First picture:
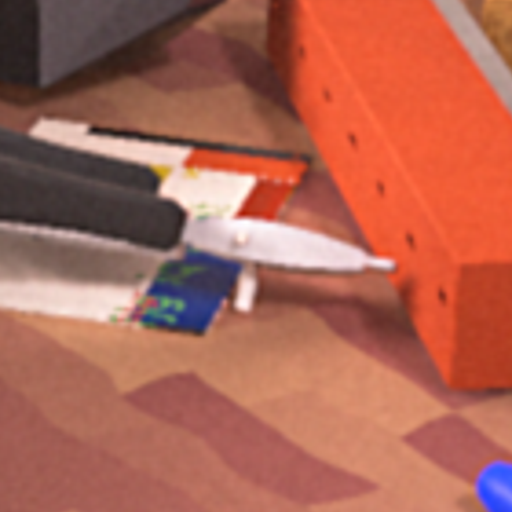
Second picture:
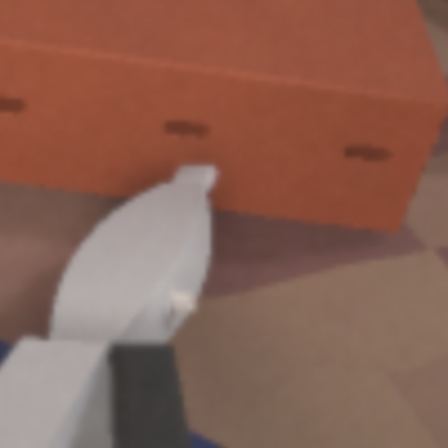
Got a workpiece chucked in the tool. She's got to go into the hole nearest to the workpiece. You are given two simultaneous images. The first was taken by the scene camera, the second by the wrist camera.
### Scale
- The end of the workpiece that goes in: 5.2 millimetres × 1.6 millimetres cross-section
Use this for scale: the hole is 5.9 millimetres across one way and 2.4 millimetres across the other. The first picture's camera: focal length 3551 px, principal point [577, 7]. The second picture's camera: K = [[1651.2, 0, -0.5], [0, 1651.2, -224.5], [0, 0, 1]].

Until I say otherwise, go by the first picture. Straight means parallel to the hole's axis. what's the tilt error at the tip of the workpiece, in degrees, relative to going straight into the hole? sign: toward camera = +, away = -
+24.7°

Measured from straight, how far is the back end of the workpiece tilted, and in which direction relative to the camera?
24.7°, away from the camera

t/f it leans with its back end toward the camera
false

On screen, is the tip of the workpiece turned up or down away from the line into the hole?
down

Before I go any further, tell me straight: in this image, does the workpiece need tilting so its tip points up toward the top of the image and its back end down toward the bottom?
Yes

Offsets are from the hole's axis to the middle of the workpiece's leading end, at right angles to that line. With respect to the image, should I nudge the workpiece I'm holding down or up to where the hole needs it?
up
